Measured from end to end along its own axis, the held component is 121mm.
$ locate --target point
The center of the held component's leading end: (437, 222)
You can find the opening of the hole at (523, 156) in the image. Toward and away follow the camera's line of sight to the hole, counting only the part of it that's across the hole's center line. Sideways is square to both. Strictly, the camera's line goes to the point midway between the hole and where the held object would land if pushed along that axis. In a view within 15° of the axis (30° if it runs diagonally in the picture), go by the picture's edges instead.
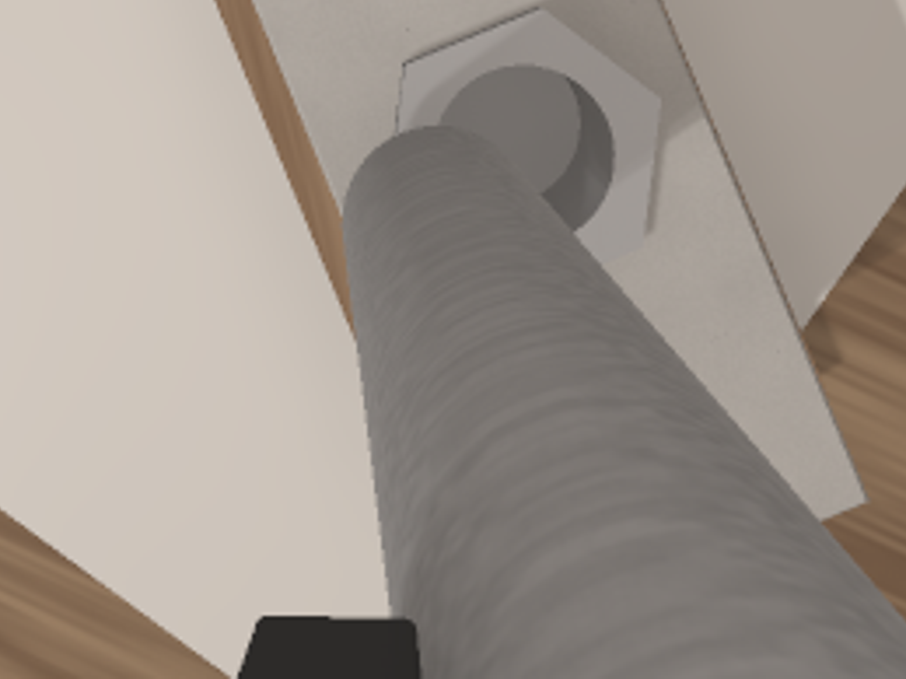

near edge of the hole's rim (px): (481, 75)
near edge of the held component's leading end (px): (393, 136)
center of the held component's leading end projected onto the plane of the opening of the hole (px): (430, 201)
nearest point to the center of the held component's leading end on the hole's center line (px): (536, 174)
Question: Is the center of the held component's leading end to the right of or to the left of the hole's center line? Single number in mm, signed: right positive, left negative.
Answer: -16.8
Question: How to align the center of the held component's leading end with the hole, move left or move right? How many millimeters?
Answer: 16.8 mm right
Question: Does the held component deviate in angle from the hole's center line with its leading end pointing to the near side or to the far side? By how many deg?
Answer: 1° to the far side
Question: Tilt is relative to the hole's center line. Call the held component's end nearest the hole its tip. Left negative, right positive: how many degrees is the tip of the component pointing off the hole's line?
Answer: -2°
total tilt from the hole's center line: 2°
